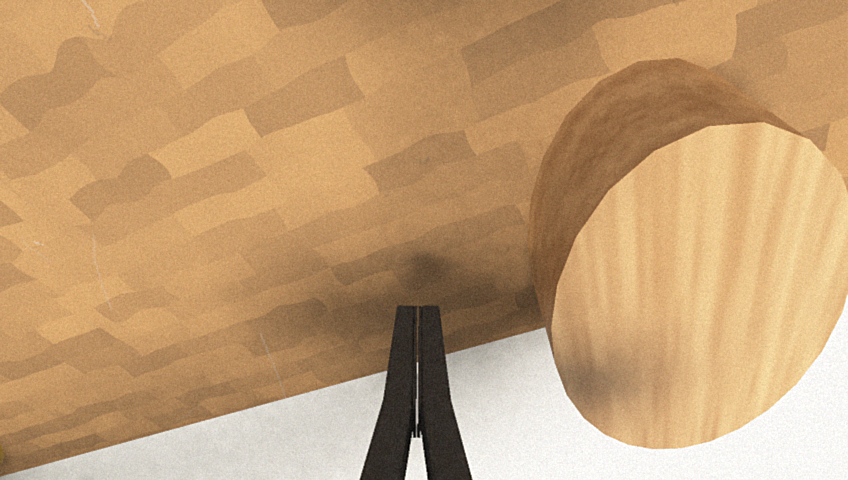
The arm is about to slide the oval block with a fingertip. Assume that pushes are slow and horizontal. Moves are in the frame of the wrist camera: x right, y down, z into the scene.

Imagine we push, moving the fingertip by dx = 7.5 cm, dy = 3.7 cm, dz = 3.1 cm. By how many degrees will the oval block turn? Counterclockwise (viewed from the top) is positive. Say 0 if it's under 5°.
18

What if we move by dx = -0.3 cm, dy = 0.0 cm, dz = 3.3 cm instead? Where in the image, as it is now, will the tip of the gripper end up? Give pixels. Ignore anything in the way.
(411, 307)

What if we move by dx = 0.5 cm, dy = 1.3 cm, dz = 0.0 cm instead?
(436, 370)

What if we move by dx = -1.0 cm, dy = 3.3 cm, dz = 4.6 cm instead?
(394, 387)

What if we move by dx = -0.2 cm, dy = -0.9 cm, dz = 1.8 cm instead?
(413, 286)

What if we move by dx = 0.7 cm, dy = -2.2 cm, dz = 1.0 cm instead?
(439, 246)
